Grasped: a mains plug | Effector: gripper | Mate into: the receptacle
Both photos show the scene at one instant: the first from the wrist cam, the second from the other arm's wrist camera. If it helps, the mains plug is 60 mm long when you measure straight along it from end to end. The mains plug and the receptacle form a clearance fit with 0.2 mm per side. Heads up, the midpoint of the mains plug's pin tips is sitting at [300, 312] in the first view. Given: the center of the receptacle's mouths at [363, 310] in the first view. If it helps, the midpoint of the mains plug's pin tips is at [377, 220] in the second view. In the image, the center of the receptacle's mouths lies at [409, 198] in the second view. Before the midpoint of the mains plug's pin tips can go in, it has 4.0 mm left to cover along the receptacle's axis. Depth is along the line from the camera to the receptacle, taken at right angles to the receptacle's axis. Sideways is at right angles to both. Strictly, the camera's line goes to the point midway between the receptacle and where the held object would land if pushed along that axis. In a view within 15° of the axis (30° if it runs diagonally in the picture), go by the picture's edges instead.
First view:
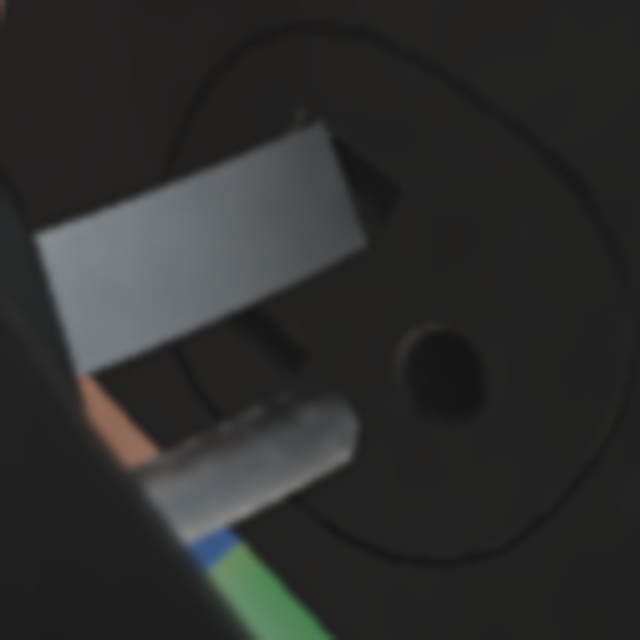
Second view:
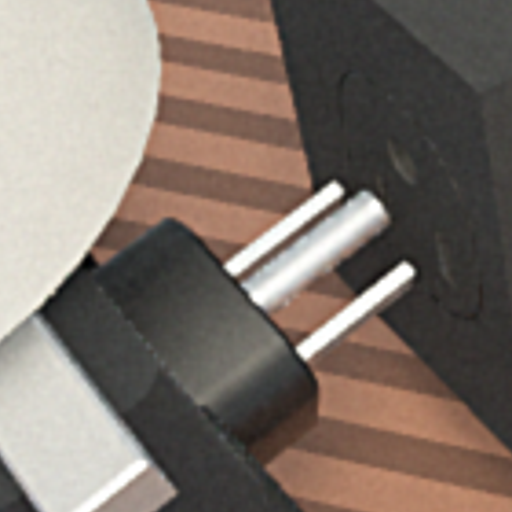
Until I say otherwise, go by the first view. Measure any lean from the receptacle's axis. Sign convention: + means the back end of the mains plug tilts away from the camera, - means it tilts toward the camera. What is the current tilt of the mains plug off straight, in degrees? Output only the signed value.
+7
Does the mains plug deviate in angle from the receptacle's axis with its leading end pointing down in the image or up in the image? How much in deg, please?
down, 9°
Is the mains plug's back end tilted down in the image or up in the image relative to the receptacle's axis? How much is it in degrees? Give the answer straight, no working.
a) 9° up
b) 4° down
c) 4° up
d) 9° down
a
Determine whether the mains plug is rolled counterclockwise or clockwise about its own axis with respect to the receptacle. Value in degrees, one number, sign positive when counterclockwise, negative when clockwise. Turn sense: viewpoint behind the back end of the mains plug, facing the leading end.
-30
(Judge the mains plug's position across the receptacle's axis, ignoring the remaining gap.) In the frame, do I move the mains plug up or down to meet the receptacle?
down
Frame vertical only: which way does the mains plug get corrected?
Toward the bottom
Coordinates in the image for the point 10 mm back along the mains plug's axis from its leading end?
[136, 388]
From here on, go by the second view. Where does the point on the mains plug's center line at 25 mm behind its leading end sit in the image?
[202, 356]
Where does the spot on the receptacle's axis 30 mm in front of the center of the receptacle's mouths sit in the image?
[175, 320]
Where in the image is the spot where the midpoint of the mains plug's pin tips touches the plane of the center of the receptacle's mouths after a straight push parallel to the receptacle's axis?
[406, 205]
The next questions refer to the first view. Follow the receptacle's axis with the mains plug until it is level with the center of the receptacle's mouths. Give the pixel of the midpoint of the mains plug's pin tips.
[347, 276]
